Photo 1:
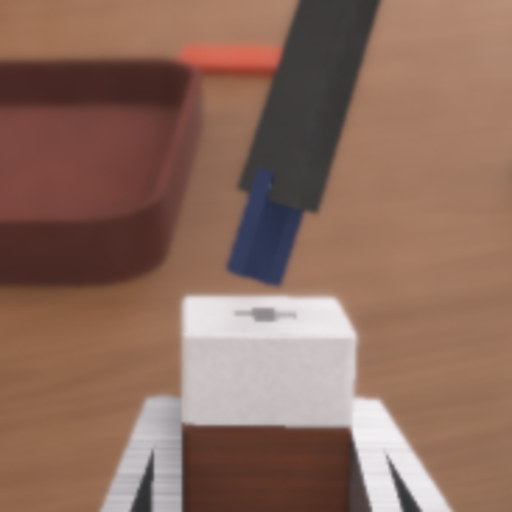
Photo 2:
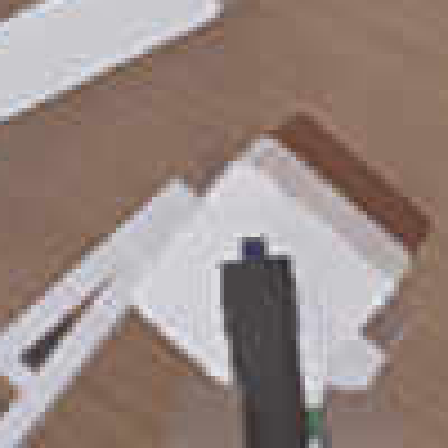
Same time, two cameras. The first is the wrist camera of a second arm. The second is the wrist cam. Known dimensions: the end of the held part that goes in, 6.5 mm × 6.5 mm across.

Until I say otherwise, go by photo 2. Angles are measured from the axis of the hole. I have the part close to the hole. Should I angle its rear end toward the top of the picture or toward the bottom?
Top

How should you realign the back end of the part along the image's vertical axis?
Tilt it up

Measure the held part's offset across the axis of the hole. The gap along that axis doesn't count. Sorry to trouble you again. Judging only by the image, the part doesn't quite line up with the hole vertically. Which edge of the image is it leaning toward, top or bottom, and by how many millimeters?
Top, 3.1 mm

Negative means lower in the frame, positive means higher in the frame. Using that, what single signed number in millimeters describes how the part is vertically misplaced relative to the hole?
+3.1 mm

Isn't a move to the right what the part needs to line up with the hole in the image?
No

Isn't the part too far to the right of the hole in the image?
Yes

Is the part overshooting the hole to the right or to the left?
right

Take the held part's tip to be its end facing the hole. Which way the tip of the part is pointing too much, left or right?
It points too much to the left.

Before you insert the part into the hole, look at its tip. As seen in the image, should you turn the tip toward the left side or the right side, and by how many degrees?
The right side, 16.1 degrees

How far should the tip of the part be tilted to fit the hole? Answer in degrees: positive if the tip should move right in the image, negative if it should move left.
+16.1°
